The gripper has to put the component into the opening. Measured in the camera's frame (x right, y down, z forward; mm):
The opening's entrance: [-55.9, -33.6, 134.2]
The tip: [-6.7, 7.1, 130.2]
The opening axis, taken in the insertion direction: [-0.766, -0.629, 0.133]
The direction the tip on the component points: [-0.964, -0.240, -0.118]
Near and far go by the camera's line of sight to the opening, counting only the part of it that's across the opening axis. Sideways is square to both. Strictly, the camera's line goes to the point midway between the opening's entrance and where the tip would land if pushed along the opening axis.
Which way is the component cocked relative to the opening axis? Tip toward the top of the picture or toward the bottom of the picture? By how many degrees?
Down, 26 deg
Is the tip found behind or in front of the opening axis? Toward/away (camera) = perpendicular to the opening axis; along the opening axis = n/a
Behind
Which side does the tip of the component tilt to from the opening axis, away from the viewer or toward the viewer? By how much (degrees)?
Toward, 13 deg
